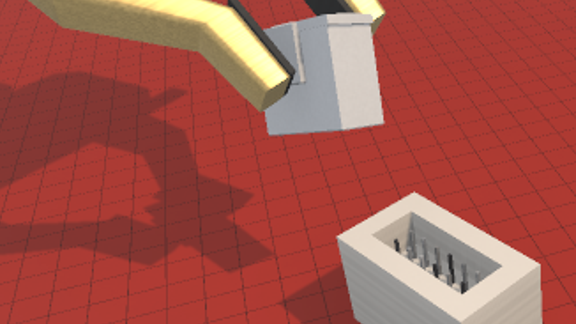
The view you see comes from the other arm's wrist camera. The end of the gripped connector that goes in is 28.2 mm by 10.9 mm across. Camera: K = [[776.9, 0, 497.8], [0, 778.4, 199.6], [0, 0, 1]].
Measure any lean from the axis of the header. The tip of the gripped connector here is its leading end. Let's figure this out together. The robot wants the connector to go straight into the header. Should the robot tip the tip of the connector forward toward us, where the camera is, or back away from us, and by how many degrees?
Back away from us, 27 degrees.
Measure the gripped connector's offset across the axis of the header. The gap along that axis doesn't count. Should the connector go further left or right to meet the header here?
right
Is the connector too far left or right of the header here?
left
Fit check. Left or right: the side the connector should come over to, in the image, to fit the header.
Right
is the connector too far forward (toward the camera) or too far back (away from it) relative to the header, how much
too far back, 27 mm
